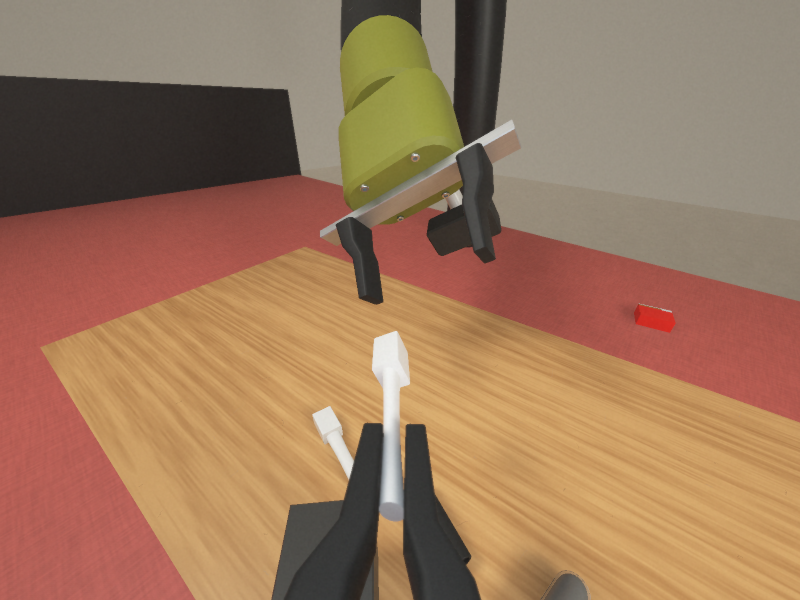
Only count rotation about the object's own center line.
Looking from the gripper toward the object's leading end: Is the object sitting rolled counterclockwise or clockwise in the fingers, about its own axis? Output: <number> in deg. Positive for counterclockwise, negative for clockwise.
21.5
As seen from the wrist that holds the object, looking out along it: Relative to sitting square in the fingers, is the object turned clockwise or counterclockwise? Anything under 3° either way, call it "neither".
counterclockwise
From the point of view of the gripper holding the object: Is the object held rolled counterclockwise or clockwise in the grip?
counterclockwise
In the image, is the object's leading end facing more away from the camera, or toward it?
away
